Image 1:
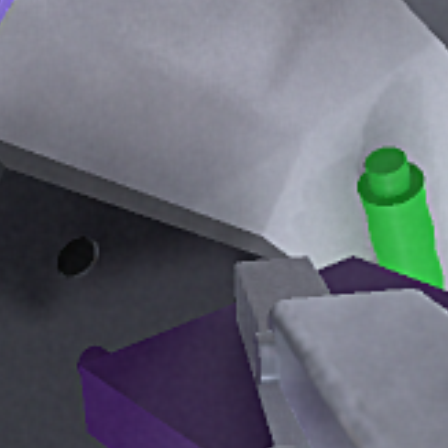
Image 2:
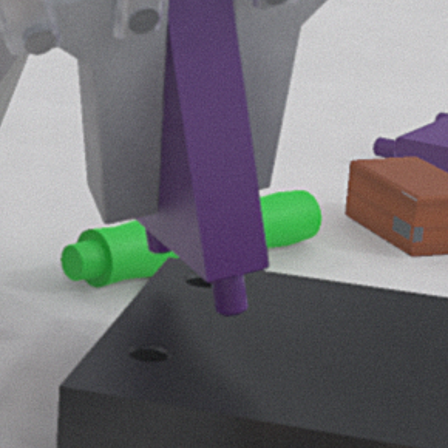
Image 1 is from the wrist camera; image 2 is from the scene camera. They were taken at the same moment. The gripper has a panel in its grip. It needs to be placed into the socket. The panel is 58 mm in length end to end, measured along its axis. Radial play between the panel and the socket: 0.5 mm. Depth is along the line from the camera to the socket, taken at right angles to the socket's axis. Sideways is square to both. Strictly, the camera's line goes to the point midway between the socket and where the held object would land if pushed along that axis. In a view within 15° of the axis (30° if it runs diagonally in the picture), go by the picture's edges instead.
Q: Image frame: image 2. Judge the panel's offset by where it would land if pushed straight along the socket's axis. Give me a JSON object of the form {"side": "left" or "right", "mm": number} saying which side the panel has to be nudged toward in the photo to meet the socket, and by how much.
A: {"side": "left", "mm": 2.4}
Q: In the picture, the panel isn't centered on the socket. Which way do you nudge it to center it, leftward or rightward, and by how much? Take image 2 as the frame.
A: Leftward, 2.4 mm
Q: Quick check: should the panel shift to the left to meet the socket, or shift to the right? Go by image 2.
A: It should shift to the left.
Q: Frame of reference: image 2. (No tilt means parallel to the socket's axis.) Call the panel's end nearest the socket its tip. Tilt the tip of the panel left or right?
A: Left
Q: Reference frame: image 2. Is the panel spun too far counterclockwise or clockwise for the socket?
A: Counterclockwise
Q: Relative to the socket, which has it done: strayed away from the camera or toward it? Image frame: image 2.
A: away
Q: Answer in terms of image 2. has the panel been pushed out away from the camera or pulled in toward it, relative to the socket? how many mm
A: pushed out away from the camera, 1.6 mm
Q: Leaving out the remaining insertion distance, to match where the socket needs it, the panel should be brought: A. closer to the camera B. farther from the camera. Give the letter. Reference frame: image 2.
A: A
